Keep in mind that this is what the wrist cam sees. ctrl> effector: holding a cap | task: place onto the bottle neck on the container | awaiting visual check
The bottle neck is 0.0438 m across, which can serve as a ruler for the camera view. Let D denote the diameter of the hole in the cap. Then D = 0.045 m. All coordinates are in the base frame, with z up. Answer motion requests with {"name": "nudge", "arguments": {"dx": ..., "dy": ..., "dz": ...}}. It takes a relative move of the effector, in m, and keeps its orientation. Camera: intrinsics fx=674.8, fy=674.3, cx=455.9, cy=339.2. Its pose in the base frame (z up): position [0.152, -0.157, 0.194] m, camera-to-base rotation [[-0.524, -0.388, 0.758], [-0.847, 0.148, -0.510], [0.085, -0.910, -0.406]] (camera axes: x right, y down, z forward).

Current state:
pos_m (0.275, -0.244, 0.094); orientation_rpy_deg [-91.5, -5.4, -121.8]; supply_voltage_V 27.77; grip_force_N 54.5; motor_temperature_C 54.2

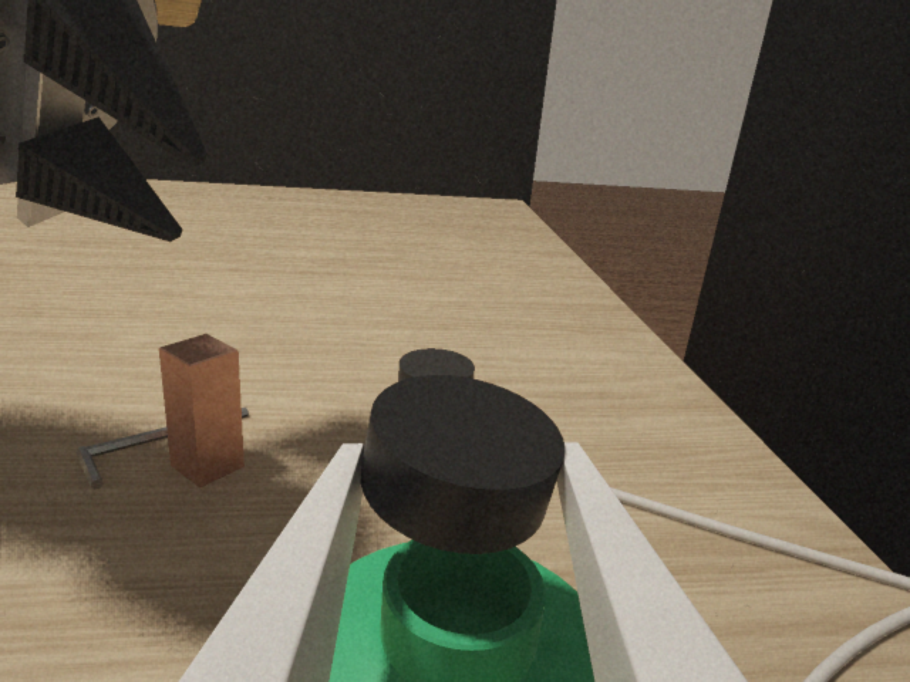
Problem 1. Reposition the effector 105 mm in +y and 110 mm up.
{"name": "nudge", "arguments": {"dx": 0.000, "dy": 0.105, "dz": 0.110}}
